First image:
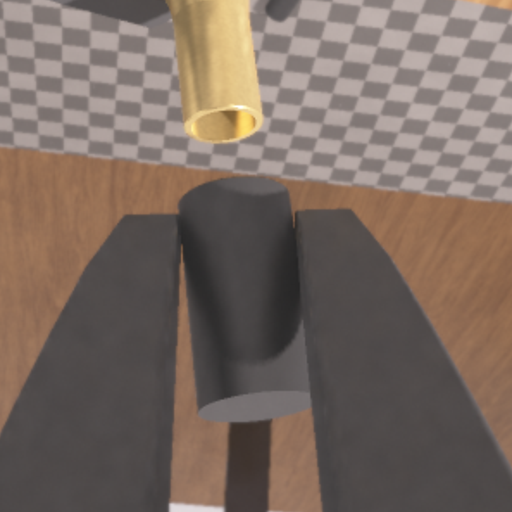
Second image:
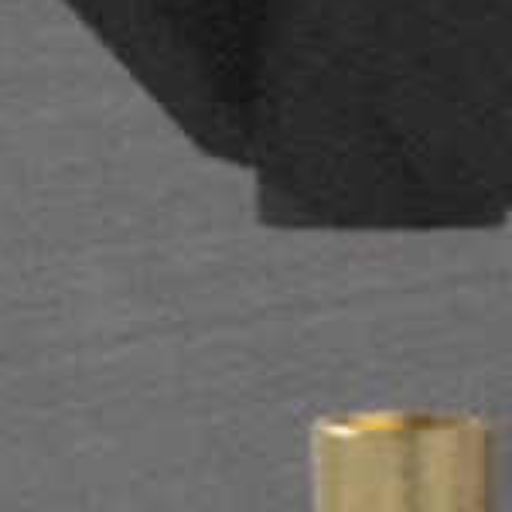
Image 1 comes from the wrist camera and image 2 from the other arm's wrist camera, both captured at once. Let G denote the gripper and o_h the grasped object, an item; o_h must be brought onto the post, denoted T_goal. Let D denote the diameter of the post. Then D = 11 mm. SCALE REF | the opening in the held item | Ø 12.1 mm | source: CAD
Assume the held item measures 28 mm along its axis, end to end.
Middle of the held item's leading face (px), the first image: [233, 199]
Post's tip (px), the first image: [223, 125]
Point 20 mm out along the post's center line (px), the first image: [240, 262]
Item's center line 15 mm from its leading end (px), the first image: [246, 308]
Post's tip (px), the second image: [402, 421]
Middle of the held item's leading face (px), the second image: [381, 225]
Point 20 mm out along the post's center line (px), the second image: [402, 81]
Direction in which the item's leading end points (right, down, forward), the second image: [0.00, 0.97, 0.24]
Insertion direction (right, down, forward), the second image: [0.00, 0.97, 0.24]
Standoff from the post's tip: 11.7 mm
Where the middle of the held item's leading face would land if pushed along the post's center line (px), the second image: [382, 423]
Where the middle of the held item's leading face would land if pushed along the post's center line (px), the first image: [224, 120]
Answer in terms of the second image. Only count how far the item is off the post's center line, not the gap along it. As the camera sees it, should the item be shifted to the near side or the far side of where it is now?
the far side
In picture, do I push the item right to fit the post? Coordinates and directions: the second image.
Yes
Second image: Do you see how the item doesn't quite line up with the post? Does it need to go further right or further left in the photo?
It needs to go further right.
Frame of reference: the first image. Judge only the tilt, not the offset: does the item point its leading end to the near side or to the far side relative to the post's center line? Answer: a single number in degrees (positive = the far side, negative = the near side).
0
